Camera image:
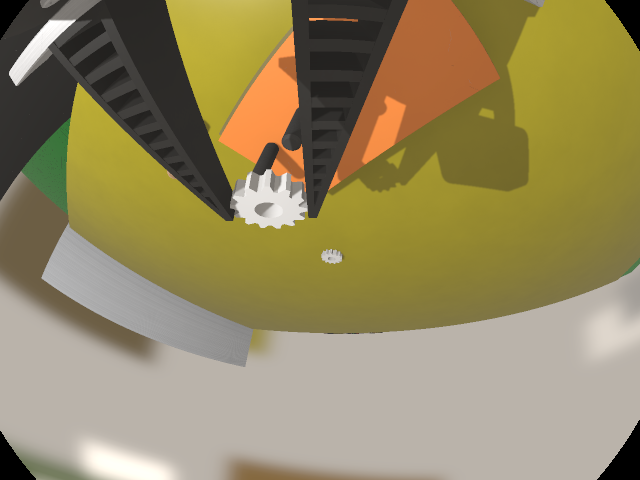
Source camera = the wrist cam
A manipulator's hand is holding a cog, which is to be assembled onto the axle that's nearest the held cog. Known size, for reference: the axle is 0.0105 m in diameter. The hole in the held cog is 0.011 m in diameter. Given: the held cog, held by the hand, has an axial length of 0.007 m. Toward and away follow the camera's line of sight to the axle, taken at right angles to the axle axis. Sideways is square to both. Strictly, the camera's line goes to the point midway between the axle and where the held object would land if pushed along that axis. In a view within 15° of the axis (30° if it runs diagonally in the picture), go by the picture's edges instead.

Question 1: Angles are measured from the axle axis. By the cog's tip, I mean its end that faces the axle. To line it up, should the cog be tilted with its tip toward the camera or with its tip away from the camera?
Tilt it 4.2° with its tip away from the camera.
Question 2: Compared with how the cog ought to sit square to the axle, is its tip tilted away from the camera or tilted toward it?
Toward it
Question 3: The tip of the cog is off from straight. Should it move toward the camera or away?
away
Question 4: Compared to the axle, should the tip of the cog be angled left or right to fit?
Right.
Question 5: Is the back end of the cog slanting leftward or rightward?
It slants rightward.
